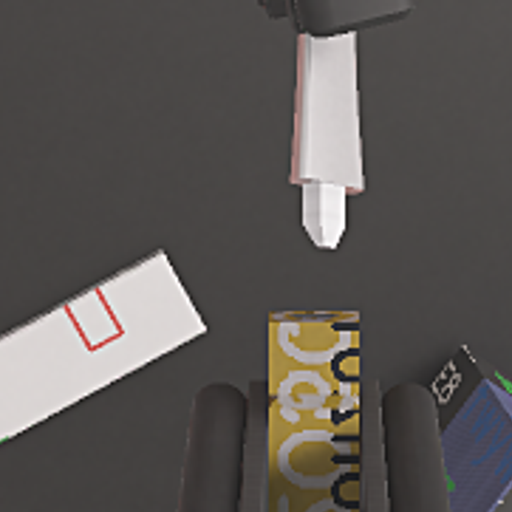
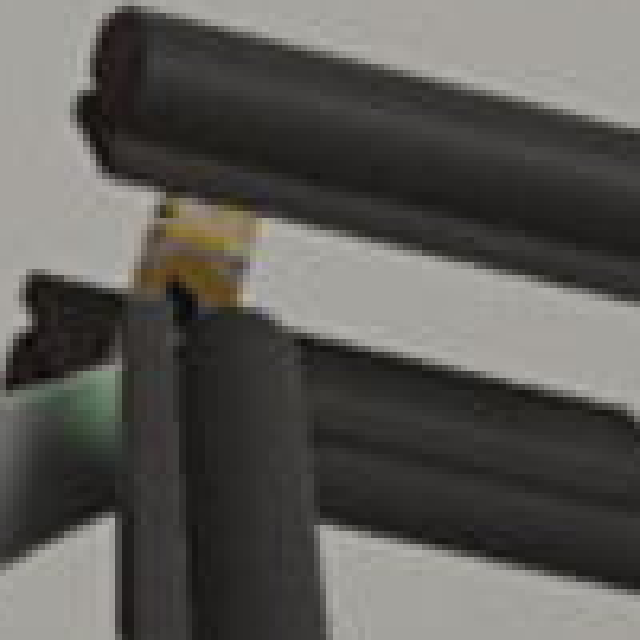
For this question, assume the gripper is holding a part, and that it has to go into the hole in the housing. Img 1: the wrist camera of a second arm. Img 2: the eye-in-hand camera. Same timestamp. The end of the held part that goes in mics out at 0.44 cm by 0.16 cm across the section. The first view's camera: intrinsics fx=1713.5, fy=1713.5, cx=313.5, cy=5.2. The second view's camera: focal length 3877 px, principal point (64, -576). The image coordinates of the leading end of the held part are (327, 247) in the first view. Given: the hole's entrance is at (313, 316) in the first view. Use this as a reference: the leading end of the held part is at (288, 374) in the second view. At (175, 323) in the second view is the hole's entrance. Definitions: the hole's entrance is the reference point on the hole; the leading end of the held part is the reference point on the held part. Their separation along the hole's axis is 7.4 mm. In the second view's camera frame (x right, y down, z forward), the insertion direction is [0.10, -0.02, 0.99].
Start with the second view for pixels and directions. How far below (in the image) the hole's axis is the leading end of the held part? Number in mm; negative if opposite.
0.4

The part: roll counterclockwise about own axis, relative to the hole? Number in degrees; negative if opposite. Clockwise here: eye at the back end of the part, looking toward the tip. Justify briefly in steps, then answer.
Across its tip, its midline runs from (282, 356) to (295, 392)
Matched to the hole, that would run from (293, 356) to (283, 392)
So it's rolled about 38° counterclockwise
So: 38

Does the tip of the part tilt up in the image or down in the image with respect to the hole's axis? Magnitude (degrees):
6° down

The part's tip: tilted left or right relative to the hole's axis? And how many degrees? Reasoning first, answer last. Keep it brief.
Tip at (288, 374)
20 mm back along its center line: (109, 439)
If it were straight, that would be at (267, 497)
The difference has a component of 160.2 px left
At about 22.8 px/mm, that's 160.2 / 22.8 = 7.0 mm
Its back end leans asin(7.0 / 20) = 20° that way, so its tip points right
So: 20° right

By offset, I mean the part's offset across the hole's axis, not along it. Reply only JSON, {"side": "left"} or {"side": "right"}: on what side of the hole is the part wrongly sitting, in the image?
{"side": "right"}
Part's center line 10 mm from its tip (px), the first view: (327, 141)
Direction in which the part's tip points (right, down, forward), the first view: [0.00, 0.94, -0.35]
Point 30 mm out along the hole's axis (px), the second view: (123, 502)
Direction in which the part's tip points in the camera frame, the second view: [0.45, 0.08, 0.89]
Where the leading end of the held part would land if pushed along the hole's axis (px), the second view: (295, 335)
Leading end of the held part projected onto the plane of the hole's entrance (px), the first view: (327, 328)

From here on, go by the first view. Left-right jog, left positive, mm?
1.3 mm

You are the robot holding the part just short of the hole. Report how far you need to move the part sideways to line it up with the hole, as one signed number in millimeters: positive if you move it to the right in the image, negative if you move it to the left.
-1.3 mm
